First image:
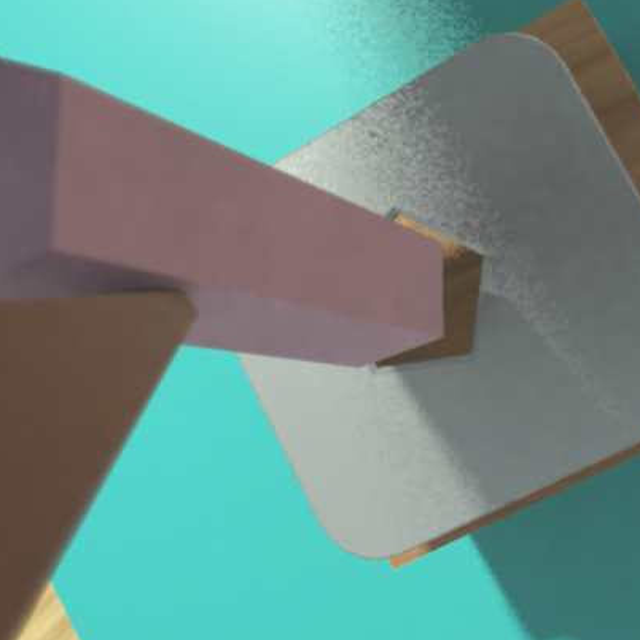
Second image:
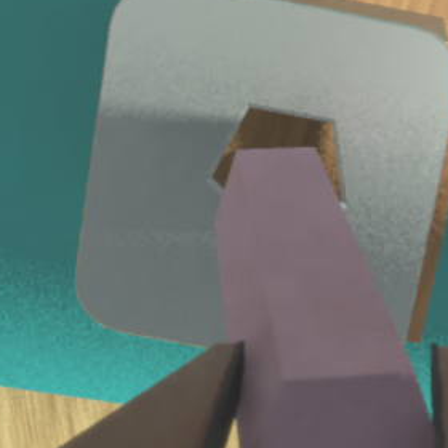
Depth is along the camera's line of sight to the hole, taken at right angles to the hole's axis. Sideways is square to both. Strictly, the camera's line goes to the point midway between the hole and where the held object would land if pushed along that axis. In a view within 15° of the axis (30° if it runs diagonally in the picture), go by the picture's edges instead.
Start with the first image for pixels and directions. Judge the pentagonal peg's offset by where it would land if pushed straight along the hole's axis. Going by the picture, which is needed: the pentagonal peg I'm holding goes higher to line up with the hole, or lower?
lower
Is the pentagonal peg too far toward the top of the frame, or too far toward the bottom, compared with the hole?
Too far toward the top
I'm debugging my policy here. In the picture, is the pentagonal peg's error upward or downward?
Upward
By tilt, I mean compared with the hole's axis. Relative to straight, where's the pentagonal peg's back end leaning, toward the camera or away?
It's leaning away from the camera.
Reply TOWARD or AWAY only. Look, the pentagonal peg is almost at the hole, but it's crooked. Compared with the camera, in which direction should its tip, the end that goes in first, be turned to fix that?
AWAY
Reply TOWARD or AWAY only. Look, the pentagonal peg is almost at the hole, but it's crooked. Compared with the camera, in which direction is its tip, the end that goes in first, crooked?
TOWARD
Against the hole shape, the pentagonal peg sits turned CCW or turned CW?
CCW
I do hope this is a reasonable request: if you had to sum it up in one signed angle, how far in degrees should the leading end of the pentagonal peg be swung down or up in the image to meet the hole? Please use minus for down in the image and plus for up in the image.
+10°
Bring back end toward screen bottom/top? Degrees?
Toward screen bottom, 10°
